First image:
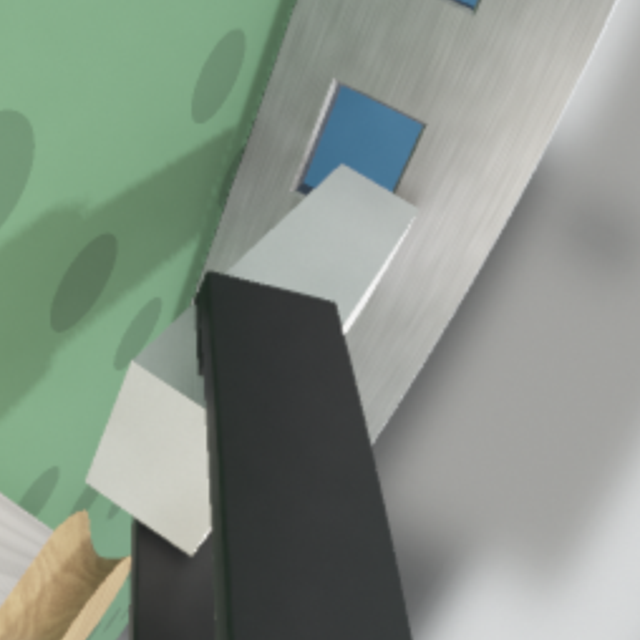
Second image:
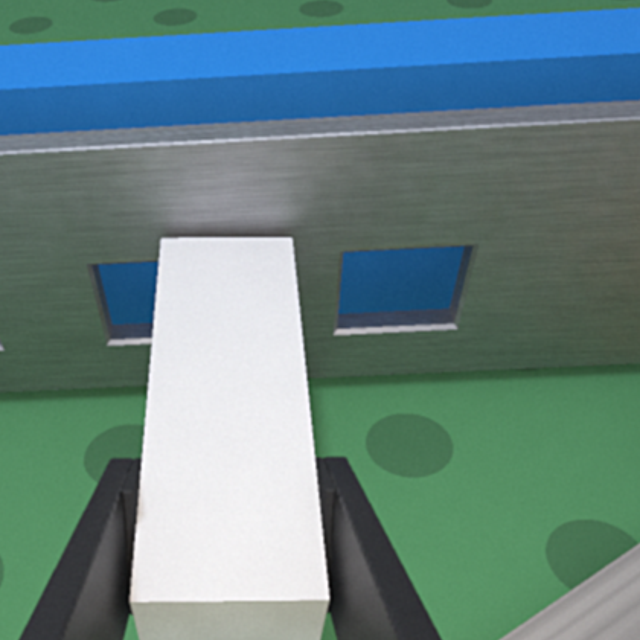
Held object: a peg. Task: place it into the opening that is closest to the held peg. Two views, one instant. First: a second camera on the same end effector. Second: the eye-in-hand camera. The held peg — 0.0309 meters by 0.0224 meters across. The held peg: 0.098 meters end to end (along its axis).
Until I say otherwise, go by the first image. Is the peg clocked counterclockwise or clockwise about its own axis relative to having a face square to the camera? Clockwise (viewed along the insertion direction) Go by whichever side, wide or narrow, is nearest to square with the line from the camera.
counterclockwise

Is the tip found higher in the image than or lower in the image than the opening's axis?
lower

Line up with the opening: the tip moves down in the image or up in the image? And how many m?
up, 0.0192 m

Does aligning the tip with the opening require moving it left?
yes

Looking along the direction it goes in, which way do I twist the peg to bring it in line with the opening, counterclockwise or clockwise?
Twist it 3° counterclockwise.

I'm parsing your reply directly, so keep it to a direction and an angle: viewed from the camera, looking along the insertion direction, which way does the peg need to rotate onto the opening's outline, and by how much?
counterclockwise 3°
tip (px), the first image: (354, 235)
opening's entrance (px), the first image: (355, 159)
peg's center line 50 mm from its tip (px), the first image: (282, 324)
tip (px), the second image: (227, 279)
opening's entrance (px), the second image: (161, 303)
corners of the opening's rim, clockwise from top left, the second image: (91, 267), (219, 260), (225, 337), (109, 342)
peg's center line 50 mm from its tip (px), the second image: (228, 425)
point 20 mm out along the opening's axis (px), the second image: (157, 355)
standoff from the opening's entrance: 0.0024 m
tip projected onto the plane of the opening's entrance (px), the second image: (227, 273)
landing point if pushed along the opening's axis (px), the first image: (357, 231)

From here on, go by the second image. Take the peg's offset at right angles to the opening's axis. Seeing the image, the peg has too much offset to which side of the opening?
The right

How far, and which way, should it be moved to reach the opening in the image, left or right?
16.4 mm left
